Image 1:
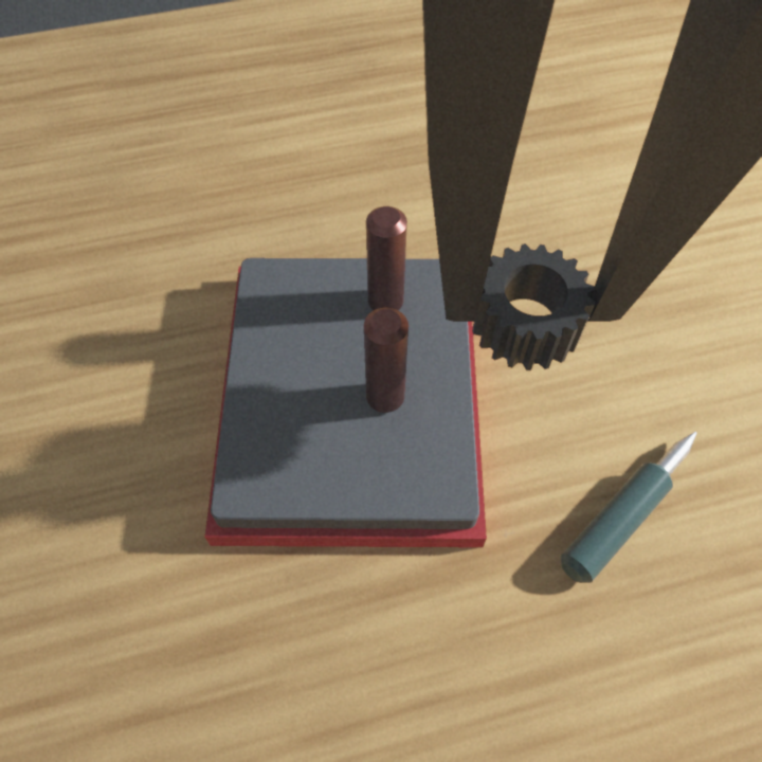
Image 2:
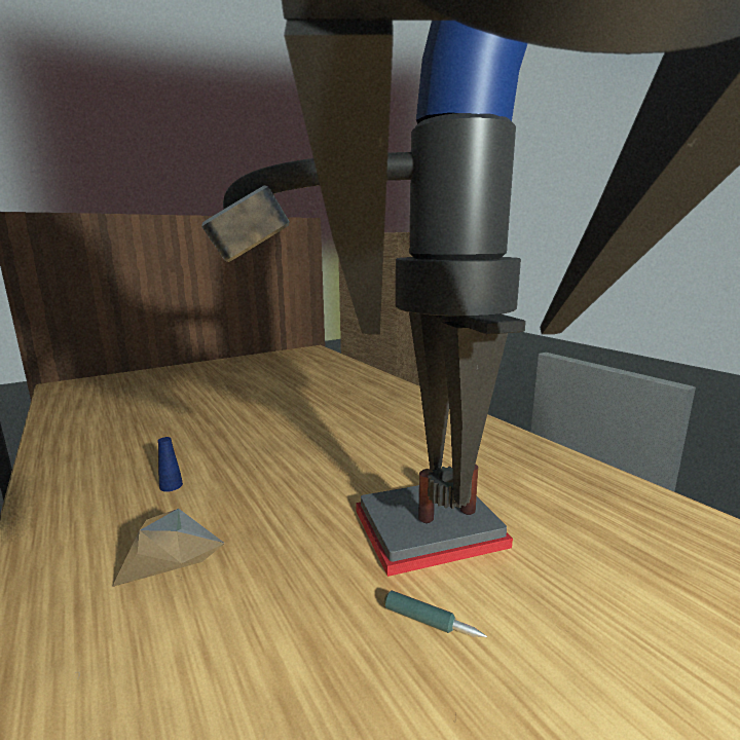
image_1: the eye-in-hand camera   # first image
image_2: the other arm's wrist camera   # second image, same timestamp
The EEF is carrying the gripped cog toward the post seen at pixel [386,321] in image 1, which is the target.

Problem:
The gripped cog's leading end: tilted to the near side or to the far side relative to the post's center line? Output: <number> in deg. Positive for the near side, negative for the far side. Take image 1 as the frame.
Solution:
0
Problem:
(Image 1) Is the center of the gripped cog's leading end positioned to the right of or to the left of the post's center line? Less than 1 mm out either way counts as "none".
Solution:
Right
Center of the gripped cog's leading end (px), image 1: [525, 323]
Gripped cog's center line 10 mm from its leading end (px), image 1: [532, 301]
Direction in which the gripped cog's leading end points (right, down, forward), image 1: [0.00, 0.50, 0.87]
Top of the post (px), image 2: [427, 471]
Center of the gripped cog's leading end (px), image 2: [449, 496]
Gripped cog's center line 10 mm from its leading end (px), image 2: [449, 483]
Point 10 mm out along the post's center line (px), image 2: [427, 459]
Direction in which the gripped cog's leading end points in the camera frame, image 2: [0.01, 0.96, 0.28]
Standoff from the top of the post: 0 mm
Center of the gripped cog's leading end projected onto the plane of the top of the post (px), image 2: [449, 496]
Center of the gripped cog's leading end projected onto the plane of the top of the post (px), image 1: [525, 324]
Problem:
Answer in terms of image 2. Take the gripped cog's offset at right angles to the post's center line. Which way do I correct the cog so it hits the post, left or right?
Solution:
left
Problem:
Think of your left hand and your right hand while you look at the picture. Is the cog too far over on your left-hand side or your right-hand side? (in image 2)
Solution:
It's too far over on the right-hand side.
